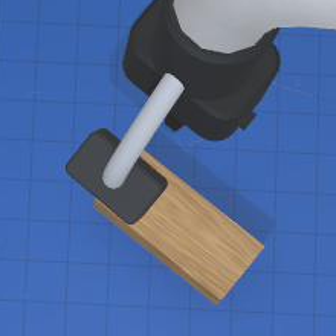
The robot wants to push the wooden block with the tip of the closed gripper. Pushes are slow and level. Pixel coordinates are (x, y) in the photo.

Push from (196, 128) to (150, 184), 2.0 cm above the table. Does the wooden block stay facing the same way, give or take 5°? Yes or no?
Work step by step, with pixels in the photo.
In the photo, it goes mostly down.
The center of mass is at (177, 226).
The push's line passes left of the center of mass.
Pushing down, left of the center of mass, turns it counterclockwise.
Answer: No
